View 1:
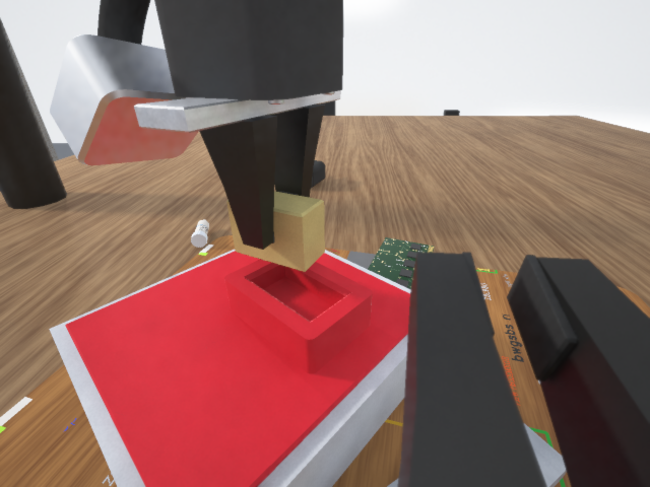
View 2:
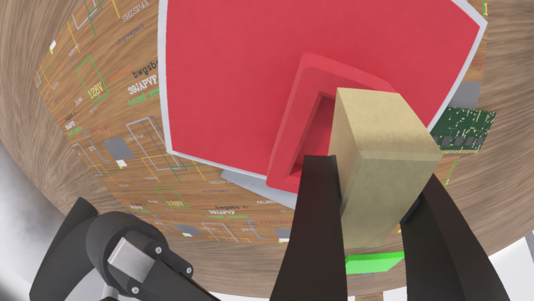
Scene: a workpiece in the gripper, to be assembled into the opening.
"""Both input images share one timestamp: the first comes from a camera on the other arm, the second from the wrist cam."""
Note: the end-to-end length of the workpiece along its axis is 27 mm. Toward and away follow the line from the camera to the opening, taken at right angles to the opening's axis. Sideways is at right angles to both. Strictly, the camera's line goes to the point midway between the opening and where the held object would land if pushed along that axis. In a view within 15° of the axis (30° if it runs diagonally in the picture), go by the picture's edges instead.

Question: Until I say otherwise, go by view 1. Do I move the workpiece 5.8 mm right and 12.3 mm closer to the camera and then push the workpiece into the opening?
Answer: Not yet. Turn the workpiece 16° clockwise, as seen from its back end. Then make that move, and slide it straight in.
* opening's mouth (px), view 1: (295, 284)
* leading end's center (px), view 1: (280, 253)
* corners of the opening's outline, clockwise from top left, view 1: (249, 276), (284, 258), (345, 292), (310, 317)
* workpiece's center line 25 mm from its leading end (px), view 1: (275, 202)
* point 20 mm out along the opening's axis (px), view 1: (292, 245)
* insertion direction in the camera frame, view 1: [0.01, 0.87, 0.49]
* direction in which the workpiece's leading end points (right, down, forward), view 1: [0.01, 0.87, 0.49]
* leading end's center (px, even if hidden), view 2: (356, 143)
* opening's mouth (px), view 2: (329, 151)
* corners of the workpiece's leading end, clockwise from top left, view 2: (339, 89), (394, 94), (366, 181), (325, 180)
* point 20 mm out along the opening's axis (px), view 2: (334, 193)
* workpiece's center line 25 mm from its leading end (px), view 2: (373, 211)
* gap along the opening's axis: 9.3 mm
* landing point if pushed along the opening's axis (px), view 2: (351, 126)
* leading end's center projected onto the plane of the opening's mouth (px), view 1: (281, 270)
